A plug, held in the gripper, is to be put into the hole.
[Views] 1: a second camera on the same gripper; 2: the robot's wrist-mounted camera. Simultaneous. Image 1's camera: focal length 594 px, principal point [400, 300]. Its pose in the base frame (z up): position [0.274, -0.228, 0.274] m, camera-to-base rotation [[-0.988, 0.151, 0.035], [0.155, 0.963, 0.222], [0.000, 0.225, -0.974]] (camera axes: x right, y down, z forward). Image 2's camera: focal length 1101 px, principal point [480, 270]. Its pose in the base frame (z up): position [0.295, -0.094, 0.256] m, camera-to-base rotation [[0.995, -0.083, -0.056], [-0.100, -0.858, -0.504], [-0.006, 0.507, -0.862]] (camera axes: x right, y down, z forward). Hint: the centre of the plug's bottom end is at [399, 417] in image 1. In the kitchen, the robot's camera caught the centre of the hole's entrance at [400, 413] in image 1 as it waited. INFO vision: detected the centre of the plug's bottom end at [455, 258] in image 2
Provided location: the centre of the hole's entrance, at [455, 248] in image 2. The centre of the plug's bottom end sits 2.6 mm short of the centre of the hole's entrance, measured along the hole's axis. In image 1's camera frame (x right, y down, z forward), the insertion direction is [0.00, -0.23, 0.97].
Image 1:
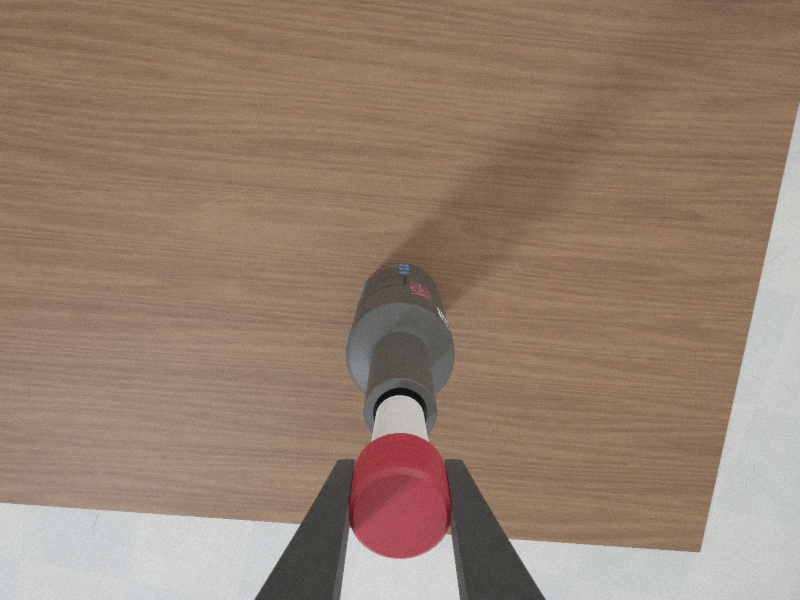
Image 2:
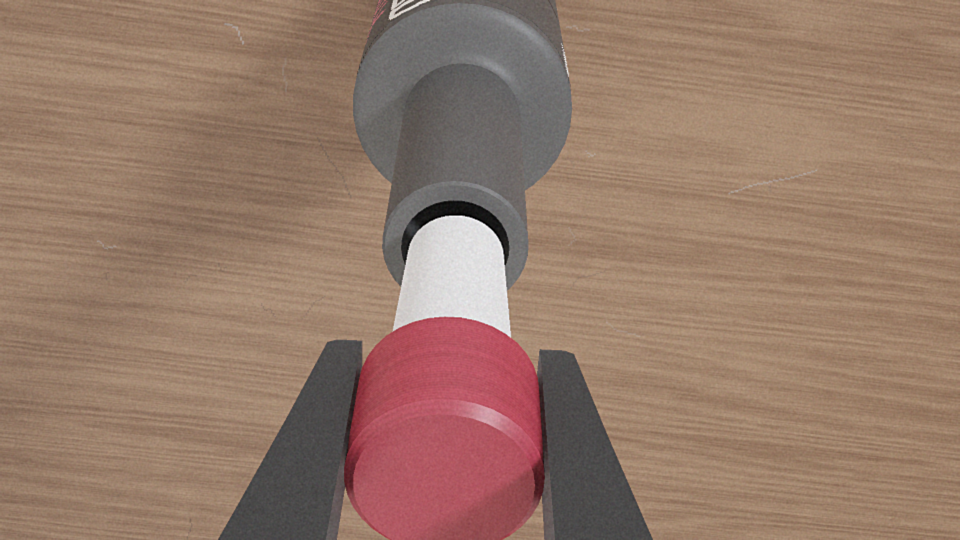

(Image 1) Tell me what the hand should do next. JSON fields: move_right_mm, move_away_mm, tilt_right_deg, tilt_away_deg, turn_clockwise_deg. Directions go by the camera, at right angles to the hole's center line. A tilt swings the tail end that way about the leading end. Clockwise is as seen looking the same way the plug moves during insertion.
{"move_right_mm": 0.1, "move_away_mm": -0.1, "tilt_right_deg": 0, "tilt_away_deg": 0, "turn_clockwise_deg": 0}
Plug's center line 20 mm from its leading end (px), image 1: [399, 455]
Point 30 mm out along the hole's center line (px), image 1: [400, 471]
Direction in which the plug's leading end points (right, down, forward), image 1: [0.00, -0.23, 0.97]
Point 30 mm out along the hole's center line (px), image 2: [448, 383]
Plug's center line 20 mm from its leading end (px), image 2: [451, 345]
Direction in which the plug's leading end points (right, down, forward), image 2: [0.01, -0.51, 0.86]
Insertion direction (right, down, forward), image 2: [0.01, -0.51, 0.86]
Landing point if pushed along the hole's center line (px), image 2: [456, 248]
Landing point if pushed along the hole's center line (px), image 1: [399, 413]

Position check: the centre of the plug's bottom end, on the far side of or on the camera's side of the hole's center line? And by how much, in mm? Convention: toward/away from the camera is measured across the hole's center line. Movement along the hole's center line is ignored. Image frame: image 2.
0 mm
